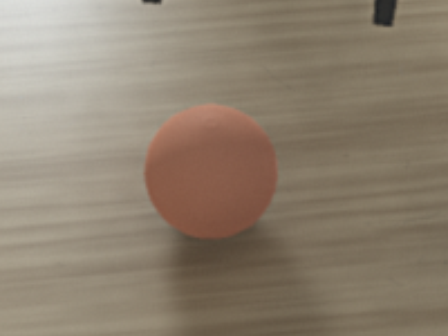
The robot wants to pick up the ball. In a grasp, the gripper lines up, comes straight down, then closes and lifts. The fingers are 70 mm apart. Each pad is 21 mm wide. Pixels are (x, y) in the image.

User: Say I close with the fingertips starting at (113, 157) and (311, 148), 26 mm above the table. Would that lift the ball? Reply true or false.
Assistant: true
